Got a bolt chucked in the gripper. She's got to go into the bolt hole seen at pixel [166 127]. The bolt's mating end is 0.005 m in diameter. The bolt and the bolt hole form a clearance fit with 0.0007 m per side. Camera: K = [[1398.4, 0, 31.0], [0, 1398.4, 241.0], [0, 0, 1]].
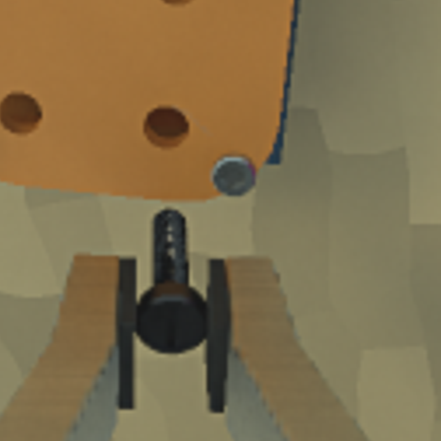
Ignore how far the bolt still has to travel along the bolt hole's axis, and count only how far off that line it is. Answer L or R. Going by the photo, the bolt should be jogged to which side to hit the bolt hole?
L
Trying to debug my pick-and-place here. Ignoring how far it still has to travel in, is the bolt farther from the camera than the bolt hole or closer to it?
Farther
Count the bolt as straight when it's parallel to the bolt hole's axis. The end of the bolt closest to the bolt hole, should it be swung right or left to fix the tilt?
It should be swung right.
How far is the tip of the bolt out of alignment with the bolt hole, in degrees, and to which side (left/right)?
8 degrees, left
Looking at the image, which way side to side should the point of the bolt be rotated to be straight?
Right
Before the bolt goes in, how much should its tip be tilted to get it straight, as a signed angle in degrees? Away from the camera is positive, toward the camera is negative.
+4°
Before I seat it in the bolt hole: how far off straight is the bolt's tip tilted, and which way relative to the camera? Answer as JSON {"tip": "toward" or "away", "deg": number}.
{"tip": "toward", "deg": 4}
